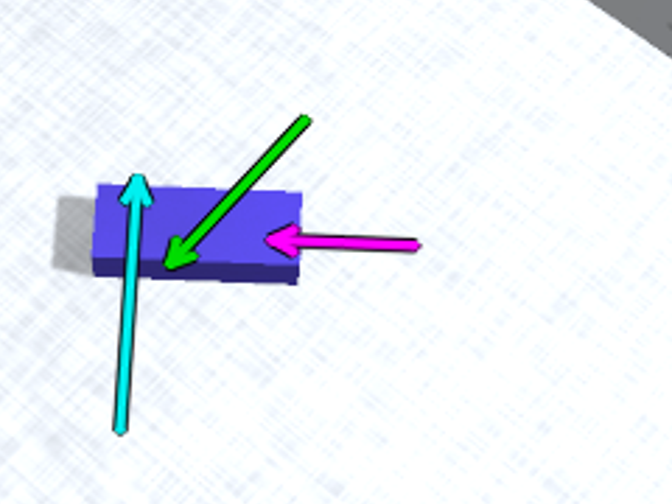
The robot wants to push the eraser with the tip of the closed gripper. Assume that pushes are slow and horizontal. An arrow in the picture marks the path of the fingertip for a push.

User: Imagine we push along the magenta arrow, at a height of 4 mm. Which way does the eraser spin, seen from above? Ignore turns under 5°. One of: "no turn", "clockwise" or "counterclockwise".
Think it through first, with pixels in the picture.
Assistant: The push goes from (414, 245) to (271, 239).
In the picture, it goes mostly left.
The center of mass is at (197, 234).
The push's line passes through the center of mass.
Pushing left, through the center of mass, slides it with almost no turn.
Answer: no turn
